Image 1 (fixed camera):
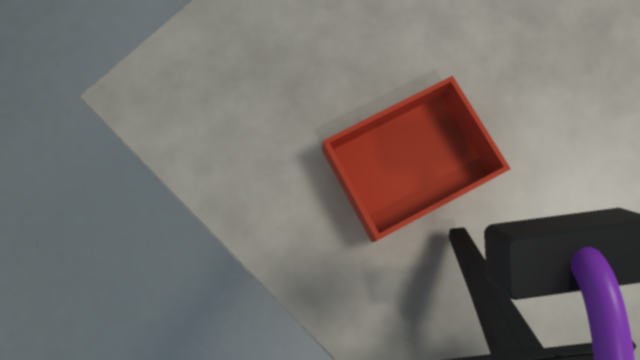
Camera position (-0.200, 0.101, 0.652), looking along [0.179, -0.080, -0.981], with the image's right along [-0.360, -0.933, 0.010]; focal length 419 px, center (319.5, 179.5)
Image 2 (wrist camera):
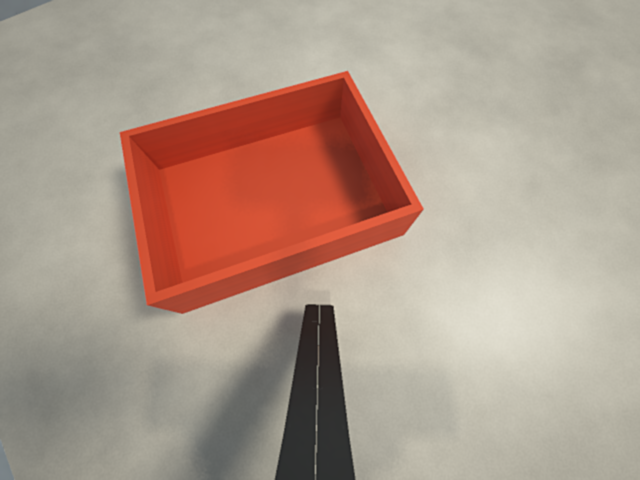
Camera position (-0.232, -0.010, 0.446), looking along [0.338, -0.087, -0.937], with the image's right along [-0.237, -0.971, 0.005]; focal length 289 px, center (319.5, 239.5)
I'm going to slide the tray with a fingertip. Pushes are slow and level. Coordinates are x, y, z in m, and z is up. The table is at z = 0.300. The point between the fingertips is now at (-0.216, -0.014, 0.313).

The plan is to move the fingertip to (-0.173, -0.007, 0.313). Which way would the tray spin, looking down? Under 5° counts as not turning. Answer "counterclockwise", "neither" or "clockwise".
neither
